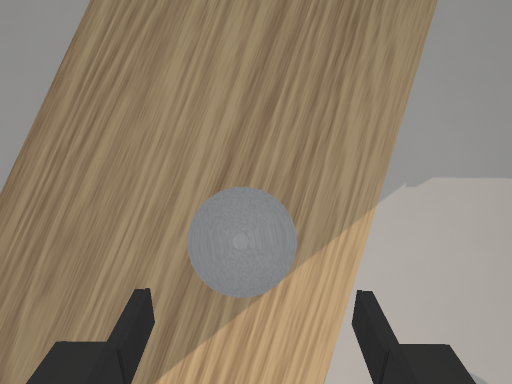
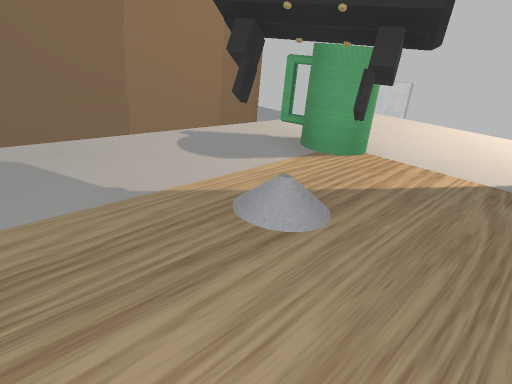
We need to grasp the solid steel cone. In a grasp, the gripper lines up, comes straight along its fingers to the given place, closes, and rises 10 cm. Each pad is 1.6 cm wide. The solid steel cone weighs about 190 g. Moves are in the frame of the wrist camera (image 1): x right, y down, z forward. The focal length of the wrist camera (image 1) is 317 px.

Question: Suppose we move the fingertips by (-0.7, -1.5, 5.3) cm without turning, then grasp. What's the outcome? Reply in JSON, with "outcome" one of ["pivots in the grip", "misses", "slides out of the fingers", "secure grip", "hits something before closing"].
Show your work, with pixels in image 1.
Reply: Open fingertips: (172, 241) and (309, 242)
Their height above the table: 0.9 cm
Way in: clear.
The fingers overlap it by 1.3 cm from their tips.
They meet a corner or a slope.
That's too steep for friction to hold.
Answer: {"outcome": "slides out of the fingers"}

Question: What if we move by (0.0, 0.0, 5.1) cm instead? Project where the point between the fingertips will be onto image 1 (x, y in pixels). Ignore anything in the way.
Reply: (254, 271)

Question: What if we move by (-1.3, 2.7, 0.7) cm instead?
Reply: (219, 370)

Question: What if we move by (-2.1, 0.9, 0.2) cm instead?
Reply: (196, 327)

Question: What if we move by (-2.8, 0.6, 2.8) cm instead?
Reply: (191, 297)
